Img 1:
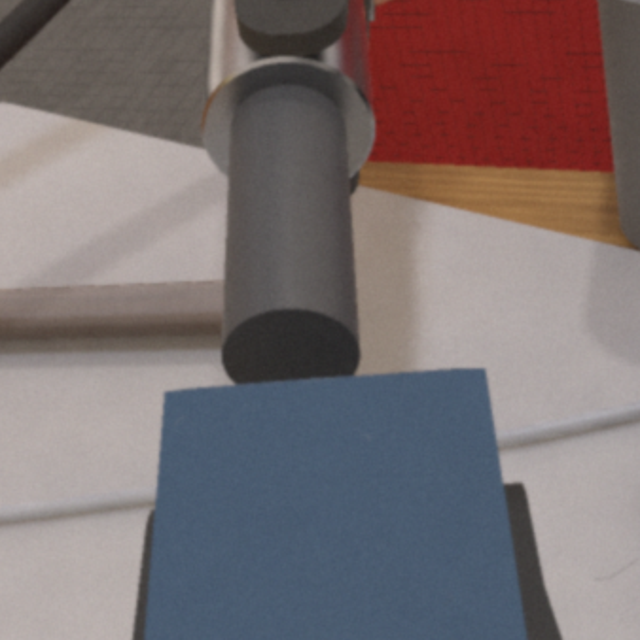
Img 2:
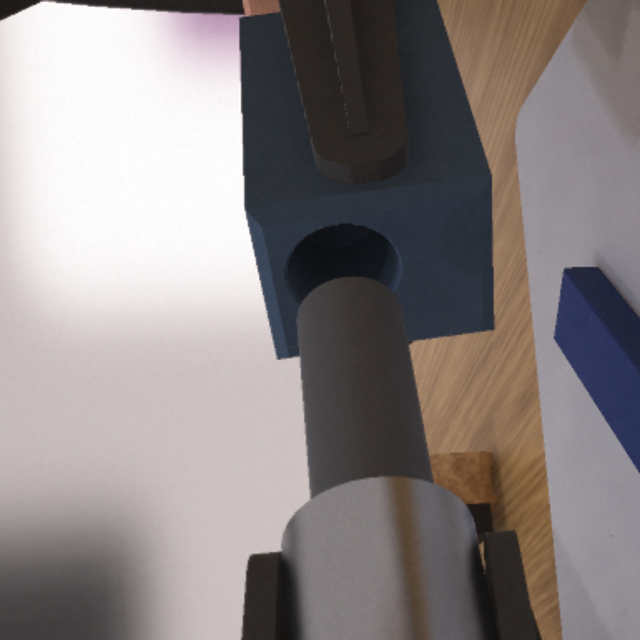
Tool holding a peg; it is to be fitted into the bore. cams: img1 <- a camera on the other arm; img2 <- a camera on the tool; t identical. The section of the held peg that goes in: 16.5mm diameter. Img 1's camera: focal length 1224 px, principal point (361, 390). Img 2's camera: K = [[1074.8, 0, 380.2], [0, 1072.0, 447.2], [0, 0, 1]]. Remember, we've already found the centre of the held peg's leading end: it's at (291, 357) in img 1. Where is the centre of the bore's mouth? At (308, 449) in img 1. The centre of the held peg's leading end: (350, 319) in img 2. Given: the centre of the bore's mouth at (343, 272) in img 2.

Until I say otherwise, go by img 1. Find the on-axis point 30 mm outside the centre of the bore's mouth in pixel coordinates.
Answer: (304, 265)
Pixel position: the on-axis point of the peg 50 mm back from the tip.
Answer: (288, 106)
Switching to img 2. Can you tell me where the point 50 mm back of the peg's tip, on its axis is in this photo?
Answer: (383, 579)
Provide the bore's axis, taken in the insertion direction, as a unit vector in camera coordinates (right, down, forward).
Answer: [-0.10, -0.72, 0.68]
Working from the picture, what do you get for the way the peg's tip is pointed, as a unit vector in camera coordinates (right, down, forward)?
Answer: [-0.10, -0.72, 0.68]
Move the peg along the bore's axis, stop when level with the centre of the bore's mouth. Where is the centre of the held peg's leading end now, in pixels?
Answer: (342, 263)
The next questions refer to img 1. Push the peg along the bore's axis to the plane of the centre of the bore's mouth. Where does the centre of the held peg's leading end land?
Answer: (292, 451)
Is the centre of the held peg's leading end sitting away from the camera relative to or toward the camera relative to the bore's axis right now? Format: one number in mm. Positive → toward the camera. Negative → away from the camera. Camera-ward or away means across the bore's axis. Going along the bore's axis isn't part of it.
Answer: -0.2
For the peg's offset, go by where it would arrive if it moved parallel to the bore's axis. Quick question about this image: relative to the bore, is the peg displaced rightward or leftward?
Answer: It's displaced leftward.
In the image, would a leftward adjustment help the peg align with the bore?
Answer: No
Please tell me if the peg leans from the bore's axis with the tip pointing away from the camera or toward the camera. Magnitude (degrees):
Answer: 0.0 degrees
